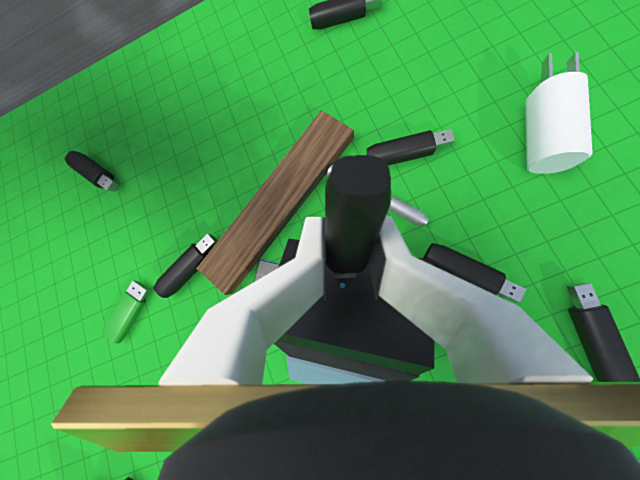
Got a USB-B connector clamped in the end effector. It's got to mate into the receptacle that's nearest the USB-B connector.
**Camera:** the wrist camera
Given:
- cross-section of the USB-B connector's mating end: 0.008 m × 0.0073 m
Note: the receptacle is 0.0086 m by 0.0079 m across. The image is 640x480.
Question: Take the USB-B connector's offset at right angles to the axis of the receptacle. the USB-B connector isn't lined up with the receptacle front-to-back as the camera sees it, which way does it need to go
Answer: back, away from the camera
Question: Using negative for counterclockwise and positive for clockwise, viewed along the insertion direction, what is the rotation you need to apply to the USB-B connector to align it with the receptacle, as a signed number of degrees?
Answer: +13°
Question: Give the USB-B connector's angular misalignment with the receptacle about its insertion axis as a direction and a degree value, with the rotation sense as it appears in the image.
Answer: anticlockwise 13 deg
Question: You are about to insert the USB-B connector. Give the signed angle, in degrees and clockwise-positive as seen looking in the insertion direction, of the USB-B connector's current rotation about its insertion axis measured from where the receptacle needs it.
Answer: -13°
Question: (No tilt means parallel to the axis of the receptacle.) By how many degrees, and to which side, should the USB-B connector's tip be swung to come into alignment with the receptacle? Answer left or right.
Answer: 4 degrees, right
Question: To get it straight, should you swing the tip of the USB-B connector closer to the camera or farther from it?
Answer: closer
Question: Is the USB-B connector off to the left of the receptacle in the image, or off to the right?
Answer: It's off to the left.
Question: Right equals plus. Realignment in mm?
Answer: 0.6 mm
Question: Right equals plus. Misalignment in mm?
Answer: -0.6 mm
